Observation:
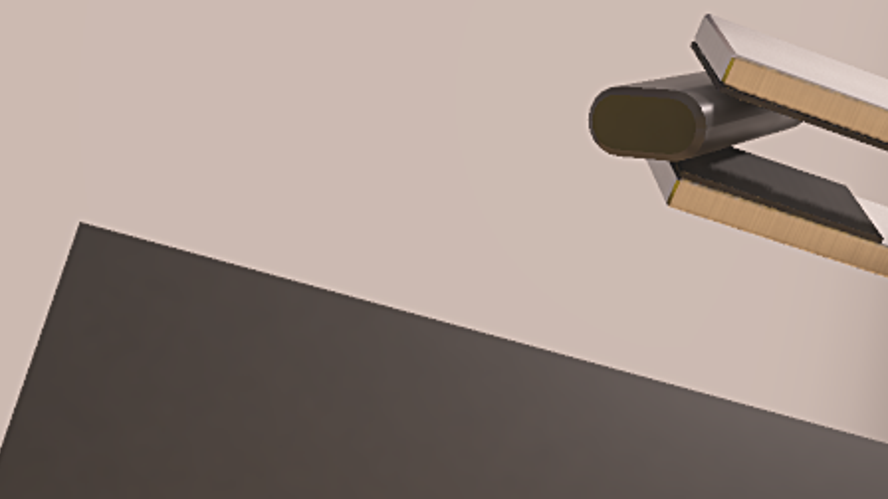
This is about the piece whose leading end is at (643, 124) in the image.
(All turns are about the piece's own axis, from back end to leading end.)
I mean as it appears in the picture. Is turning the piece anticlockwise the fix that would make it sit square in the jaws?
No
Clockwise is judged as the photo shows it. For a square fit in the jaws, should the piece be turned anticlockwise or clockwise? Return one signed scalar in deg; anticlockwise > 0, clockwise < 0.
-23
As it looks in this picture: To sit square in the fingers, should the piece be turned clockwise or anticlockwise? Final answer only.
Clockwise
